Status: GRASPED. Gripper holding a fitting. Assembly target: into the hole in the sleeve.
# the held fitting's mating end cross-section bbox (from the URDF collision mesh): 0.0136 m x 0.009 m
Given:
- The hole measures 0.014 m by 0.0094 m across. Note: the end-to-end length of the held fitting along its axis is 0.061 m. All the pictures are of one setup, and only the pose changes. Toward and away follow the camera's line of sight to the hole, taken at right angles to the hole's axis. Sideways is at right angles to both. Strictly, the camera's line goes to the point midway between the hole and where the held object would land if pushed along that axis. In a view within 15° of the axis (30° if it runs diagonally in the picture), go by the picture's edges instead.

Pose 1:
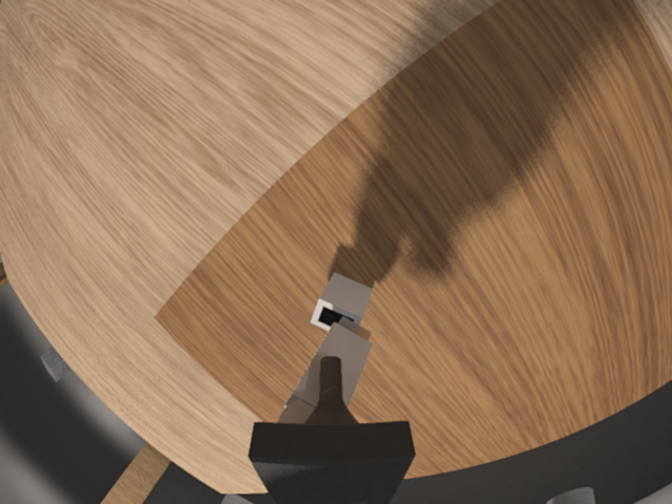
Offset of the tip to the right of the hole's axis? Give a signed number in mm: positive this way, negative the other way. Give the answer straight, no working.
8.3
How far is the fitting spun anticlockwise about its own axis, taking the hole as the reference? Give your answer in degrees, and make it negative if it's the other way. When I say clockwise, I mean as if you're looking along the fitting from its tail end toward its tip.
-6
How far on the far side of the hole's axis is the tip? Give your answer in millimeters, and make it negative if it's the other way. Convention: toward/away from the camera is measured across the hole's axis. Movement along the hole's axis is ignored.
0.5
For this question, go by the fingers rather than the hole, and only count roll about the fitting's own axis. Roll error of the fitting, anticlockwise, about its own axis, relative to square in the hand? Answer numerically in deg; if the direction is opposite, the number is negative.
-23
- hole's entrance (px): (335, 320)

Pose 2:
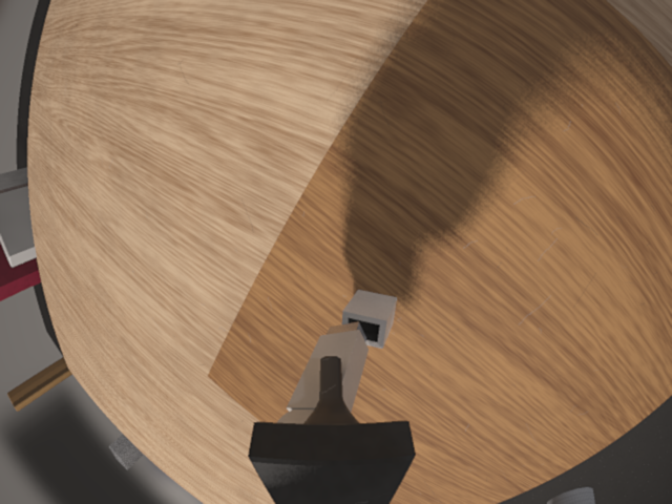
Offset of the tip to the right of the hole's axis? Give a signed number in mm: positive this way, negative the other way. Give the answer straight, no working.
-5.0
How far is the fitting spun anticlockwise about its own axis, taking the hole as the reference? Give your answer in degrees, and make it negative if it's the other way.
24
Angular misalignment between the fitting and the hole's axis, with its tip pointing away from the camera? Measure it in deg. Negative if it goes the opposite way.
-5
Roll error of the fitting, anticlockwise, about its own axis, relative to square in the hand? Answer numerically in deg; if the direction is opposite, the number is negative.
24
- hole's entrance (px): (363, 330)

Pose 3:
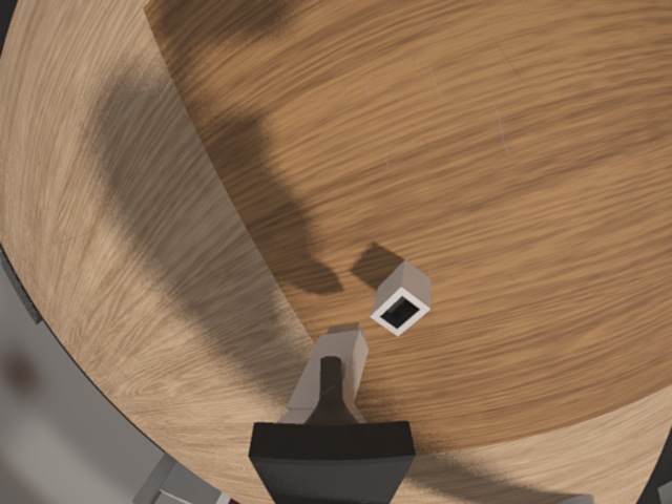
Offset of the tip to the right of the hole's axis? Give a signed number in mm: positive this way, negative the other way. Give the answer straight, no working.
-18.1
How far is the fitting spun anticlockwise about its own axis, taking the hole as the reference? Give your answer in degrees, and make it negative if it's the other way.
-33
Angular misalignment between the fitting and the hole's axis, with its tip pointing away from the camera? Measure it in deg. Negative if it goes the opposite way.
0
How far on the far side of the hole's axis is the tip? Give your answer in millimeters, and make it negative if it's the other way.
16.2
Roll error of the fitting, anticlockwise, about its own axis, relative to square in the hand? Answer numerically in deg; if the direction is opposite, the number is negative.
23
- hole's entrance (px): (399, 313)

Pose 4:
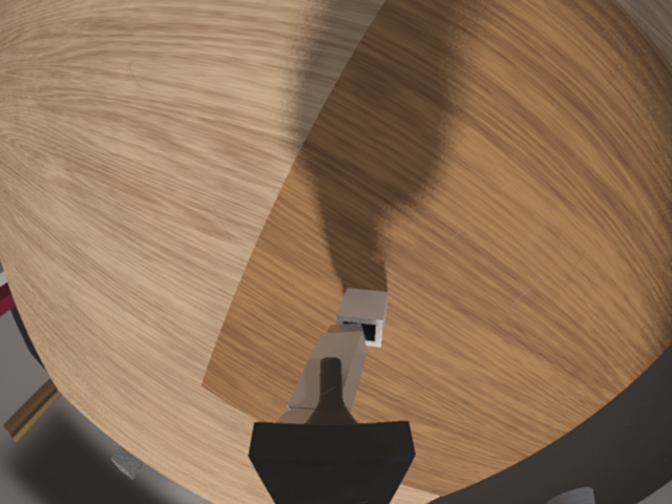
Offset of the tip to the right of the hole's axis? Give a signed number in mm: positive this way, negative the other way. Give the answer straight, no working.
-4.3
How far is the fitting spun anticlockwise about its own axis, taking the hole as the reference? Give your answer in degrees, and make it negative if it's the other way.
15
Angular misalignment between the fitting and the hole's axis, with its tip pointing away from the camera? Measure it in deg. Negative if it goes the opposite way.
-2
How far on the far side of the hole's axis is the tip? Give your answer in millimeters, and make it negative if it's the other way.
1.3
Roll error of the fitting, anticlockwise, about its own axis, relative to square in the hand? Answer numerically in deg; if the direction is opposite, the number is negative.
17
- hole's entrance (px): (359, 331)

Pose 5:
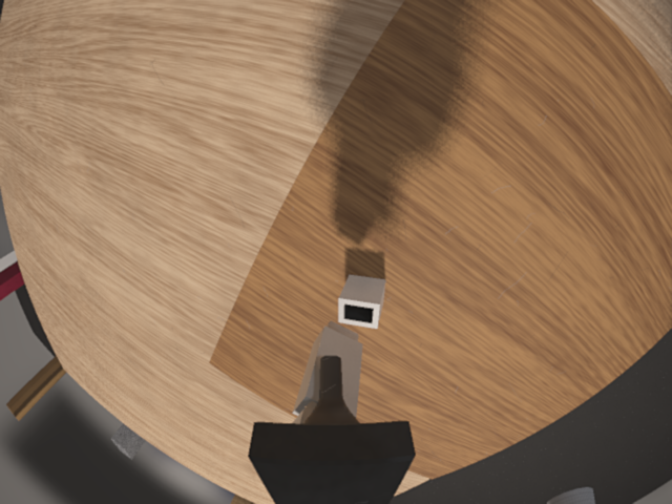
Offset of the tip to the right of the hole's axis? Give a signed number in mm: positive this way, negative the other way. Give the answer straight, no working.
-4.7
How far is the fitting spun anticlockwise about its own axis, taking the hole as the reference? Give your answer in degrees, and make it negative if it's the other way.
-26
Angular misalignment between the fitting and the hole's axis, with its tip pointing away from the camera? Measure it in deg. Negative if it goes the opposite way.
7
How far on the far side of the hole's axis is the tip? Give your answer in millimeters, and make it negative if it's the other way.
-0.7
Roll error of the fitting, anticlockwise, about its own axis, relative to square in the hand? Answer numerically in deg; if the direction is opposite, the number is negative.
-26
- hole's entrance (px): (358, 313)
